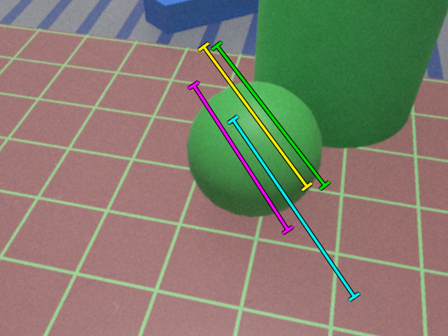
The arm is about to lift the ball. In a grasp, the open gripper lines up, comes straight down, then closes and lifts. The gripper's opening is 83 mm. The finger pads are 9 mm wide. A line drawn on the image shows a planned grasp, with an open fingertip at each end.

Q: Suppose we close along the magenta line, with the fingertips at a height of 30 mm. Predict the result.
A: It's held firmly, and lifts cleanly.
